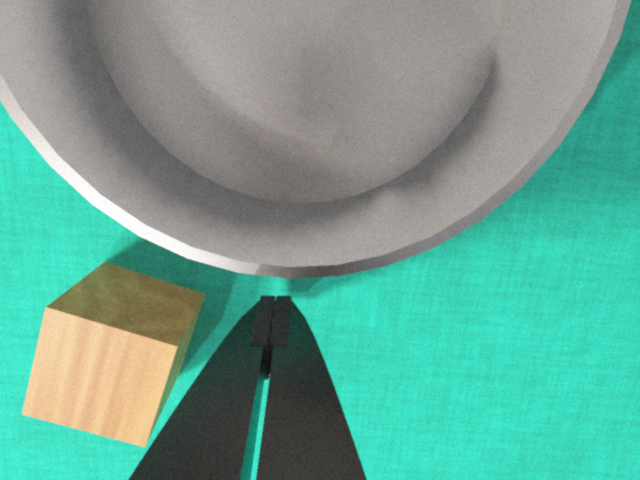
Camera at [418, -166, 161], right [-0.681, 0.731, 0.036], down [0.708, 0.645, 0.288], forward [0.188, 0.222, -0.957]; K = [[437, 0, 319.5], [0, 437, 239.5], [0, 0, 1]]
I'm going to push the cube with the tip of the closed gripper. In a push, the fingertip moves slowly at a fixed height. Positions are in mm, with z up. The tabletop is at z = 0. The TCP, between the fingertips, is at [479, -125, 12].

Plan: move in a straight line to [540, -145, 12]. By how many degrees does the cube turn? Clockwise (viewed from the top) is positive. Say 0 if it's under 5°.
30
